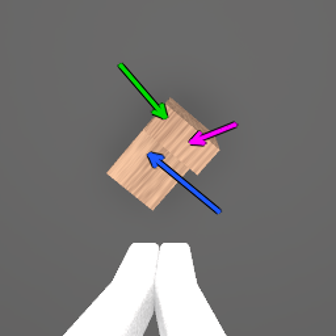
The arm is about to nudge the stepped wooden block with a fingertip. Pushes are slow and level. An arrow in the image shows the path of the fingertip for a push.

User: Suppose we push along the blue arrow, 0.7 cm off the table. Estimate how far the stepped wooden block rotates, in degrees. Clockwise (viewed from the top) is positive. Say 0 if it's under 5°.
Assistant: 45
